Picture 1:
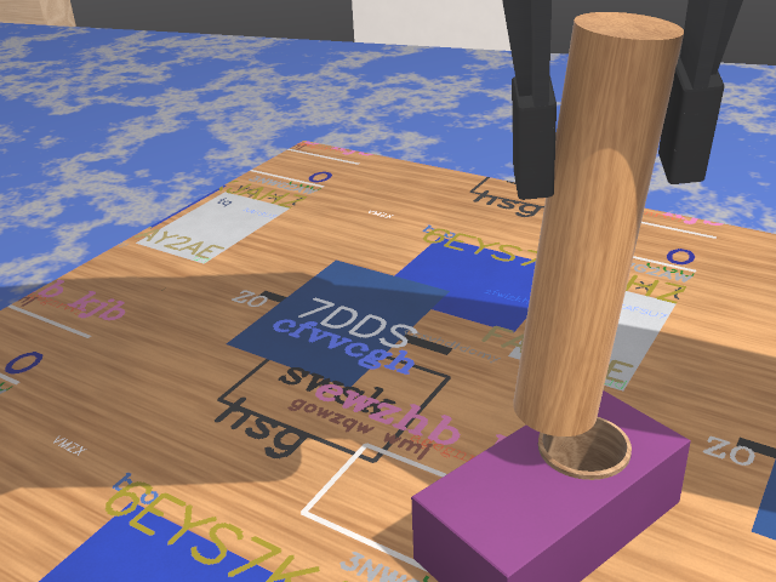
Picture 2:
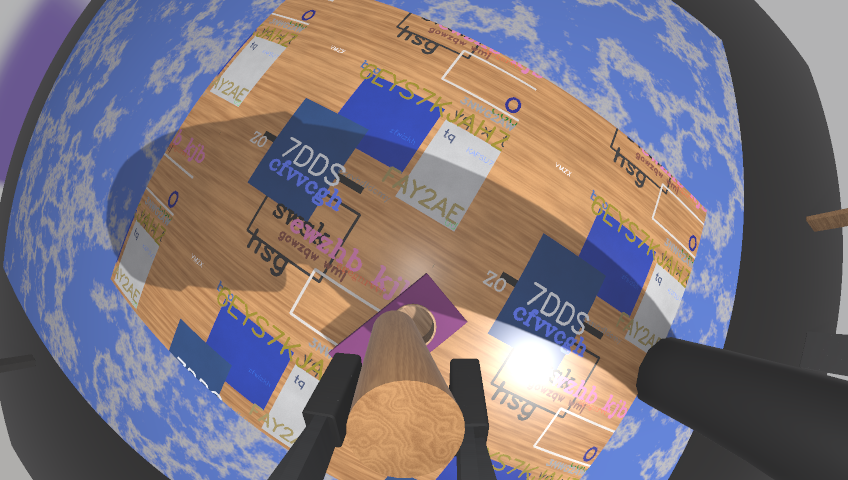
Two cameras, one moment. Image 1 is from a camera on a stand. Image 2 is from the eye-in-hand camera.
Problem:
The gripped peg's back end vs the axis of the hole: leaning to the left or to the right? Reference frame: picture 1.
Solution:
right
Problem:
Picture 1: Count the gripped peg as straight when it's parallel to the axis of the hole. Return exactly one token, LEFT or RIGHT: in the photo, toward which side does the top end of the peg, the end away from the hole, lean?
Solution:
RIGHT
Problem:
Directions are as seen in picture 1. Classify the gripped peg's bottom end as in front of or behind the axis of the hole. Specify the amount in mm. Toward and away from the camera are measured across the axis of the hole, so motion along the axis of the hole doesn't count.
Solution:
2.9 mm in front
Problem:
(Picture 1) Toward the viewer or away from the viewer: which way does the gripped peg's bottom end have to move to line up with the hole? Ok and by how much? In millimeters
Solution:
2.9 mm away
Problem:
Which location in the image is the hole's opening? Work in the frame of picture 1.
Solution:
[584, 442]
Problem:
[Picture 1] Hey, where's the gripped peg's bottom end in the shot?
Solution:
[554, 409]
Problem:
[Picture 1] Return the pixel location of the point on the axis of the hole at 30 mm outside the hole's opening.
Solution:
[591, 369]
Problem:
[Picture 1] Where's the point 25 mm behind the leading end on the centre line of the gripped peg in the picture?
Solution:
[567, 345]
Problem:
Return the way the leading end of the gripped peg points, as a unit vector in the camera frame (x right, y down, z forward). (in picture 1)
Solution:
[-0.05, 0.85, 0.52]
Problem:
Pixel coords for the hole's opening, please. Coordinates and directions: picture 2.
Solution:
[412, 327]
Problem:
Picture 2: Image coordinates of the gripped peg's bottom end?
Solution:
[394, 332]
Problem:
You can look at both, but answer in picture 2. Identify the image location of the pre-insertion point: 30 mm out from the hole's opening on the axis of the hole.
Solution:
[412, 336]
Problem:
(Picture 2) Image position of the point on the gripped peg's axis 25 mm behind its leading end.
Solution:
[395, 341]
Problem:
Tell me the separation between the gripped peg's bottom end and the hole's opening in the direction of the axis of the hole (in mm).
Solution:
14.9
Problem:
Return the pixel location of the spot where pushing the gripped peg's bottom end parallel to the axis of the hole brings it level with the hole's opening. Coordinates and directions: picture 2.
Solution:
[396, 327]
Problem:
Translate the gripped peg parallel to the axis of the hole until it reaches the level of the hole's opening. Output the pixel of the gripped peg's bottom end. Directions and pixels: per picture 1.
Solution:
[552, 444]
